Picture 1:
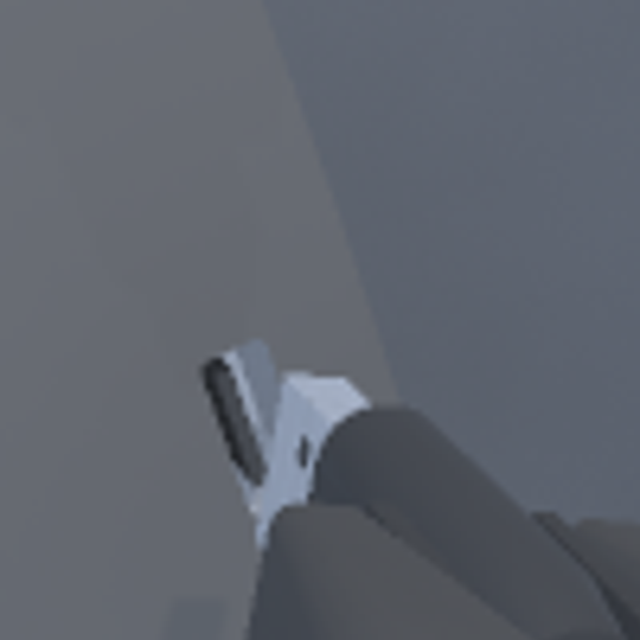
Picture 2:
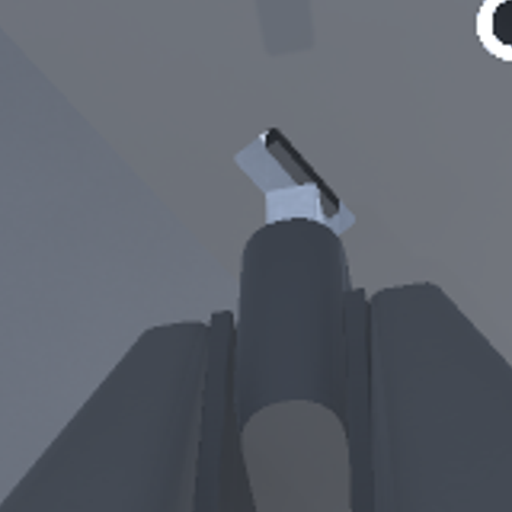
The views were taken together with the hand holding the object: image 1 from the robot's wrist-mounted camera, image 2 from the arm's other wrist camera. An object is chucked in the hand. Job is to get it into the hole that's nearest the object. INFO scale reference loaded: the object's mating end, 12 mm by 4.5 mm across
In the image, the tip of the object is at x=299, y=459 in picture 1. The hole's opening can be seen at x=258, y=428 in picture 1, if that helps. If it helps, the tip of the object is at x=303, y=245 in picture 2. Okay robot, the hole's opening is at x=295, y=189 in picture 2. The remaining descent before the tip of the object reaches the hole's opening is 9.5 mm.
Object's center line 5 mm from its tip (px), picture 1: x=324, y=488
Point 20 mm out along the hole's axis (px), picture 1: x=357, y=543
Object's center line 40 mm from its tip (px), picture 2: x=303, y=482
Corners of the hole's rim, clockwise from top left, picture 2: x=232, y=157, x=274, y=124, x=358, y=220, x=316, y=251
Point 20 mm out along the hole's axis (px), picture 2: x=294, y=284
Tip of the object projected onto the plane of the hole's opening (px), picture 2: x=303, y=201
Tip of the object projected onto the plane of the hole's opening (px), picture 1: x=254, y=409

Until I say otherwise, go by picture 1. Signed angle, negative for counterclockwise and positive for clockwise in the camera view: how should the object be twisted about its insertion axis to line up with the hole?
-28.7°

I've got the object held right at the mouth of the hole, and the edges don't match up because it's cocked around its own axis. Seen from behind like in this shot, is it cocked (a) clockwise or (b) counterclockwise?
a

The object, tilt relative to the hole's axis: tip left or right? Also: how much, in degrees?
0.0 degrees

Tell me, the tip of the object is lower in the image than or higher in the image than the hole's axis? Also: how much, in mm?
Higher, 1 mm

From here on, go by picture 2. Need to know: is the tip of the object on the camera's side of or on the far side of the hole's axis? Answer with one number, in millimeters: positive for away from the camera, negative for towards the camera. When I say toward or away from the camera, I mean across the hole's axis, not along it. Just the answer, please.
1

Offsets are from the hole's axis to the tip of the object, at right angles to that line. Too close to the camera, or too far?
Too far.
